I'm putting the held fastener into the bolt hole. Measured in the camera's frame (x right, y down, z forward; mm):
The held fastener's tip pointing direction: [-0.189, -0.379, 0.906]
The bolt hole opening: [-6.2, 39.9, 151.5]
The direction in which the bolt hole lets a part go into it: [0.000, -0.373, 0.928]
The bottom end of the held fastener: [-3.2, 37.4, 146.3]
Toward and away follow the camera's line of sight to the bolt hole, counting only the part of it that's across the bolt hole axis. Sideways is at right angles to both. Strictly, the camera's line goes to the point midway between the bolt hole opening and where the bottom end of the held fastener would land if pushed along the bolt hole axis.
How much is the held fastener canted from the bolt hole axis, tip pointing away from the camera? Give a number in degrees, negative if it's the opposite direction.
0

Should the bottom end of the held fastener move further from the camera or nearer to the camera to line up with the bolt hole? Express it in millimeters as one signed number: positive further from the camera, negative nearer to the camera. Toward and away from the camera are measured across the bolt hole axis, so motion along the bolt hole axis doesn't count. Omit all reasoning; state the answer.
4.5

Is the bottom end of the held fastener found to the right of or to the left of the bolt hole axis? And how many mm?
right, 2.7 mm

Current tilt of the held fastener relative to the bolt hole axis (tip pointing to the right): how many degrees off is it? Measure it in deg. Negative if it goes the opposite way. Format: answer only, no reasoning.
-11
